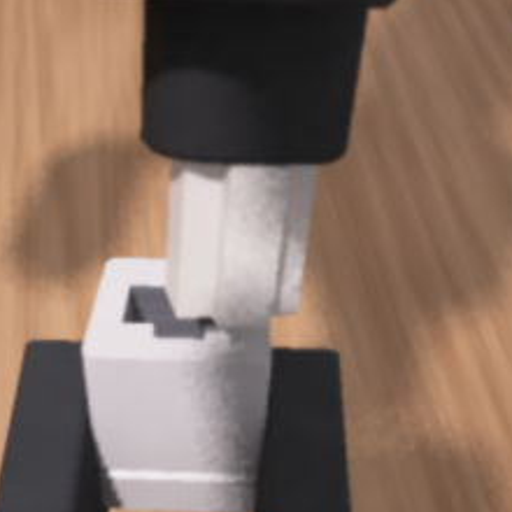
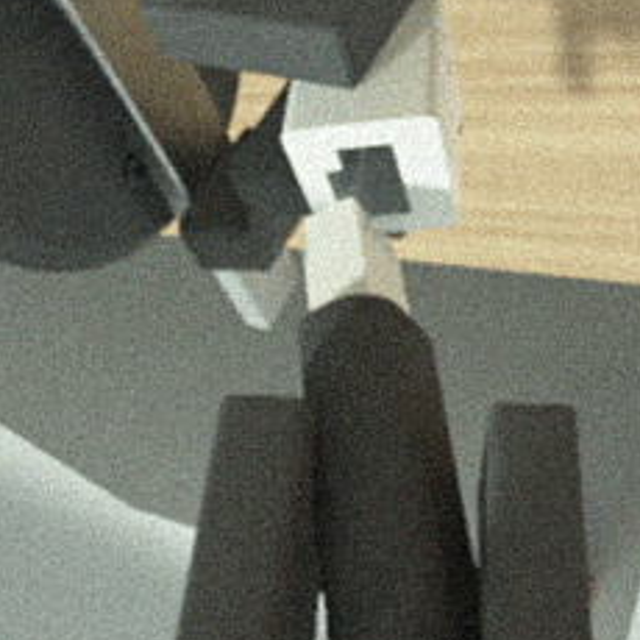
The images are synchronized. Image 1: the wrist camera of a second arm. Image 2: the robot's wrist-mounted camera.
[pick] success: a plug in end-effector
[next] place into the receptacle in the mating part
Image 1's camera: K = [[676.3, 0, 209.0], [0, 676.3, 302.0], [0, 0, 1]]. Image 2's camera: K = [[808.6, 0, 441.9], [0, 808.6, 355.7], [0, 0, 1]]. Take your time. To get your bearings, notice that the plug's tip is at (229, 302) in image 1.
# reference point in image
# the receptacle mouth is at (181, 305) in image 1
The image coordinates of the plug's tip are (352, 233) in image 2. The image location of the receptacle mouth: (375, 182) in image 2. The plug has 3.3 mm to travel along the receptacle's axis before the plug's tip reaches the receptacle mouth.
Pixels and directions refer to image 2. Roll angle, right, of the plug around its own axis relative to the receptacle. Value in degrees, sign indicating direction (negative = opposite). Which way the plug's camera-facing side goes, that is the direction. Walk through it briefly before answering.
Across its tip, its midline runs from (320, 246) to (383, 219)
Matched to the receptacle, that would run from (317, 241) to (386, 224)
So it's rolled about 14° left
Answer: -14

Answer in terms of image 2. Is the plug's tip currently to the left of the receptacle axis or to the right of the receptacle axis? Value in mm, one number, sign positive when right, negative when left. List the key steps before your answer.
Tip at (352, 233), receptacle at (375, 182)
Gap along the axis ≈ 3.3 mm
Pushed straight in, it lands at (354, 212)
Its miss has a component of 17.8 px left
Scale that way ≈ 8.28 px/mm
Offset = 17.8 / 8.28 = 2.1 mm
Answer: -2.1

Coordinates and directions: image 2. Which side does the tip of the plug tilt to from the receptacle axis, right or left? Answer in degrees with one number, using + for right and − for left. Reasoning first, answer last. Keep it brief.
Tip at (352, 233)
30 mm back along its center line: (384, 456)
If it were straight, that would be at (327, 458)
The difference has a component of 56.4 px right
At about 9.71 px/mm, that's 56.4 / 9.71 = 5.8 mm
Its tail end leans asin(5.8 / 30) = 11° that way, so its tip points left
Answer: -11

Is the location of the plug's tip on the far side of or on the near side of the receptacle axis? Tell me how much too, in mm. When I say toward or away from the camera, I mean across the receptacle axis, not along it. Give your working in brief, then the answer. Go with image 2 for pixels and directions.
Image 2: tip at (352, 233), receptacle at (375, 182)
Image 1: tip at (229, 302), receptacle at (181, 305)
Let g be the gap along the axis, d the offset away from image 2's camera, and s the offset to the right in image 2
s ≈ -2.2 mm
In image 2 it looks 6.4 mm out along the axis: 0.73 g + 0.69 d + 0.01 s = 6.4
In image 1 it looks 0.2 mm out along the axis: 0.81 g - 0.22 d + 0.55 s = 0.2
Solving: g = 3.3 mm, d = 5.8 mm
Answer: 5.8 mm to the far side

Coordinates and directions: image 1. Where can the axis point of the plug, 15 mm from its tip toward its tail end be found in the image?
(243, 149)

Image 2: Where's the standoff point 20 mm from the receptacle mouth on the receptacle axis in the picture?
(362, 322)

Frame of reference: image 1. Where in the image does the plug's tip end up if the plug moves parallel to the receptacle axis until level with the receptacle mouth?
(228, 329)

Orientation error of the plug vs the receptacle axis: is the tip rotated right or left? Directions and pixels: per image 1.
left

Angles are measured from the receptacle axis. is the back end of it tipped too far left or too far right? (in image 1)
right
